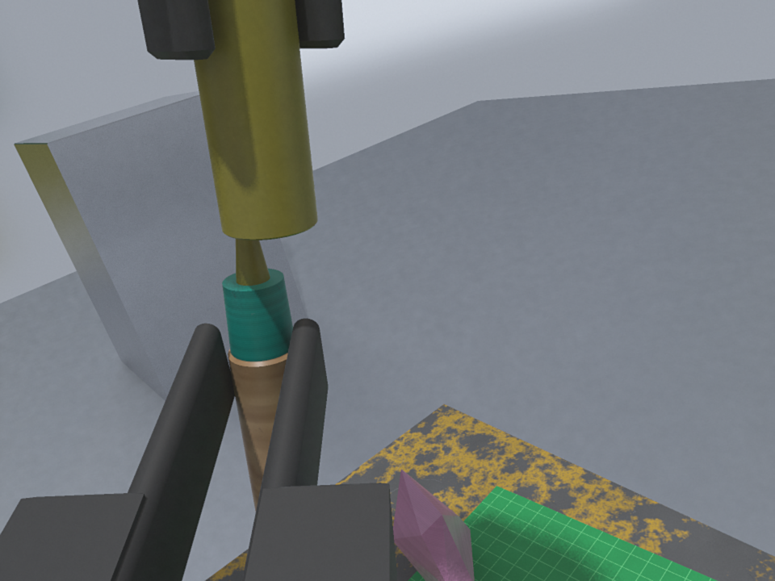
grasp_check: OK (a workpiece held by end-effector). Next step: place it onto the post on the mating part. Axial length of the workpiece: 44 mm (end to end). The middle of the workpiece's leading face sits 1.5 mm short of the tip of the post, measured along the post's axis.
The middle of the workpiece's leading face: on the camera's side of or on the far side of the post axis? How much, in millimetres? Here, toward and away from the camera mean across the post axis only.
Camera's side, 4 mm
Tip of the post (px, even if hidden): (245, 231)
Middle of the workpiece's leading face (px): (270, 225)
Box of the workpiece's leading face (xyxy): [222, 212, 317, 241]
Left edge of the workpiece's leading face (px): (222, 231)
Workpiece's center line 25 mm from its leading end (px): (245, 43)
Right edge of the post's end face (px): (256, 230)
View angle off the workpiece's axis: 73.8°
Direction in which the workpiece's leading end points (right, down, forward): [0.06, 0.92, 0.39]
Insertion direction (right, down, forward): [0.06, 0.92, 0.39]
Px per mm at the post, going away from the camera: 1.9
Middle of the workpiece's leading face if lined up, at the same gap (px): (244, 221)
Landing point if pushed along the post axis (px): (272, 235)
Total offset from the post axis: 5 mm
